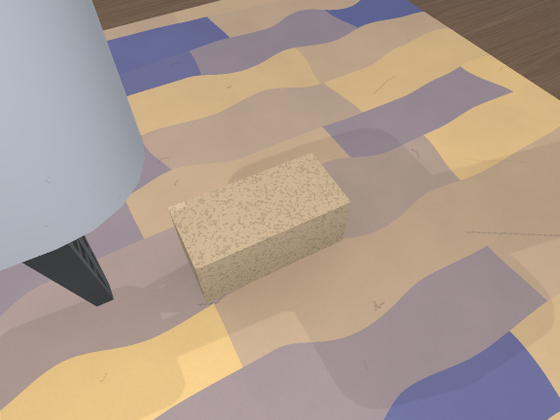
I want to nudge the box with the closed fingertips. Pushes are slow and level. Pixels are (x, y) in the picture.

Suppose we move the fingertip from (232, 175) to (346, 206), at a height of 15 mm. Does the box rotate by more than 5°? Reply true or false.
true
